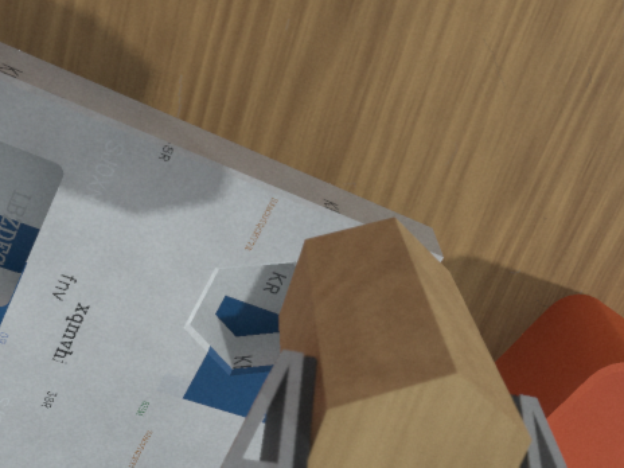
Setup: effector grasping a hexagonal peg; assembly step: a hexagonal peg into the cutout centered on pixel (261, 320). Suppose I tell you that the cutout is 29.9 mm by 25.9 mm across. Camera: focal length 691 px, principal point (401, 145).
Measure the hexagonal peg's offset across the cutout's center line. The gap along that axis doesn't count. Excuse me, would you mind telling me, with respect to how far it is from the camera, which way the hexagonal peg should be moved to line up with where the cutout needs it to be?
Farther from the camera
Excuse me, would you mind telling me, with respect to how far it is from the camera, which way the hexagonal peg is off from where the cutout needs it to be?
Too near the camera
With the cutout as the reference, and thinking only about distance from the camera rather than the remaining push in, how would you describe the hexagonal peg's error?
Closer to the camera than the target
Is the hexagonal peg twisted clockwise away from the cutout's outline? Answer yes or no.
No
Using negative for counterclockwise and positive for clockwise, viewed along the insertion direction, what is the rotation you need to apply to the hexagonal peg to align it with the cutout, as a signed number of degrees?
+9°
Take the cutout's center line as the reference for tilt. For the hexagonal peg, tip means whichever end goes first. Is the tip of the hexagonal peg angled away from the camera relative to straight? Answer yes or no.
yes
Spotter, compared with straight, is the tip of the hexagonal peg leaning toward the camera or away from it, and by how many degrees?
Away from the camera, 2°
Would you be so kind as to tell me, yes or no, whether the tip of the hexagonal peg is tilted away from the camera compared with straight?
Yes
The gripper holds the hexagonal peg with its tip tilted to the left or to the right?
The tip is tilted to the left.
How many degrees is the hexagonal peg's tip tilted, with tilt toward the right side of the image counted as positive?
-2°
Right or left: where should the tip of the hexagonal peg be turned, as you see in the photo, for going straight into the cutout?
right
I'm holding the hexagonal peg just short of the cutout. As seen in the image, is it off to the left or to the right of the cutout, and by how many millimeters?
To the right, 19 mm
